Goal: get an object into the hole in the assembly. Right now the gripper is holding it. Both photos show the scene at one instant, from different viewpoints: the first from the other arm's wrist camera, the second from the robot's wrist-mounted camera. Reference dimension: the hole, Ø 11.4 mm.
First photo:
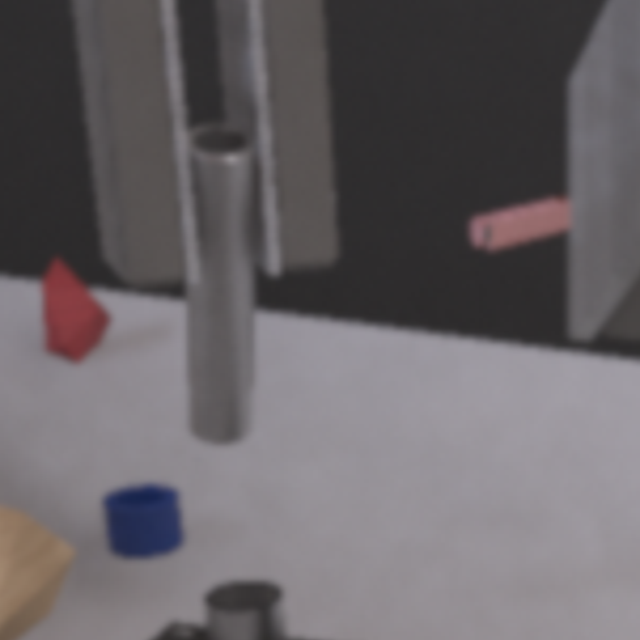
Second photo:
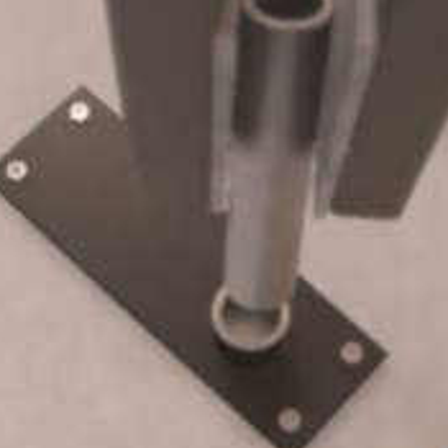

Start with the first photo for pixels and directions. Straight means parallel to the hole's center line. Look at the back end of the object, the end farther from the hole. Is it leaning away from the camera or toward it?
Toward it
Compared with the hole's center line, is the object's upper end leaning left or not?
No
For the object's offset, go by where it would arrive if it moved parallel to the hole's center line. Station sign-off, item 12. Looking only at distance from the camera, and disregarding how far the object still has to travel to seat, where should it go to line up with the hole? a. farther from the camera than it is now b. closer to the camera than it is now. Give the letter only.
b
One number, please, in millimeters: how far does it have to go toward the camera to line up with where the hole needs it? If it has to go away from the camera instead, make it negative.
+4.2 mm
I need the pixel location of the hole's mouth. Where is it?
[243, 595]
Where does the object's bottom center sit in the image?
[220, 425]
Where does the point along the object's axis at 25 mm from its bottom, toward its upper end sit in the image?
[220, 301]
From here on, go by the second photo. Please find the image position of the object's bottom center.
[260, 281]
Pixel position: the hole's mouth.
[251, 312]
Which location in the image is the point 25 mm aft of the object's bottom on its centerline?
[270, 168]
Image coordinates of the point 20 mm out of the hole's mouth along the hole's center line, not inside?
[255, 277]
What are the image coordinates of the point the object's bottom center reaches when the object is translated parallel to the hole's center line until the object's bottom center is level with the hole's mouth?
[252, 335]
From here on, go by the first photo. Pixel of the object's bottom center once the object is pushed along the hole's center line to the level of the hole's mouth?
[235, 586]
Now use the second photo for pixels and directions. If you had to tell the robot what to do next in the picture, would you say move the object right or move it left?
I'd say move it left.
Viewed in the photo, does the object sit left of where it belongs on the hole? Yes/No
No
